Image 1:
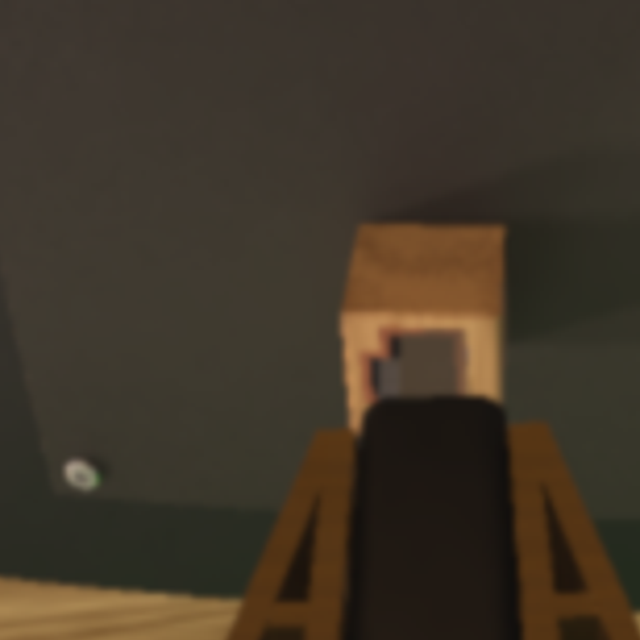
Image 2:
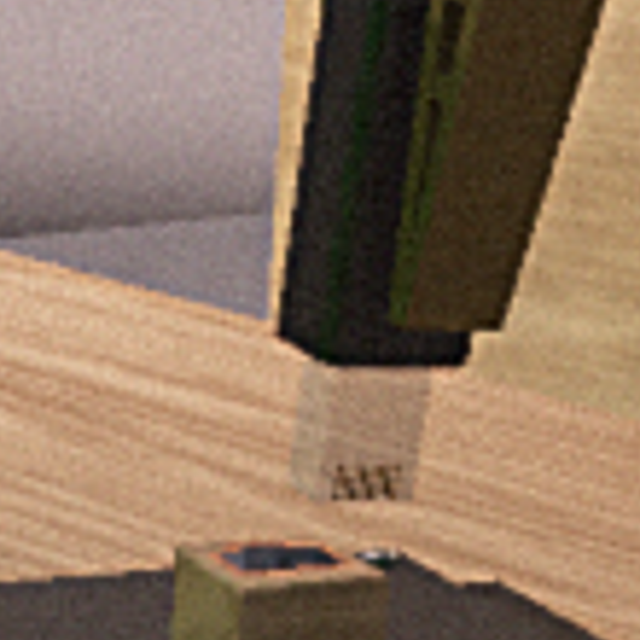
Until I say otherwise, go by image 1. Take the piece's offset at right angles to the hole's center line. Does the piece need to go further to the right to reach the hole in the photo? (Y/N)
N

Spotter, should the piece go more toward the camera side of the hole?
No

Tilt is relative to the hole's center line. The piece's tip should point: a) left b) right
b

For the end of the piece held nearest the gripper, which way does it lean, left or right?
right

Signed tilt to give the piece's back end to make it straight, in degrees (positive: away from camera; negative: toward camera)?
+4°
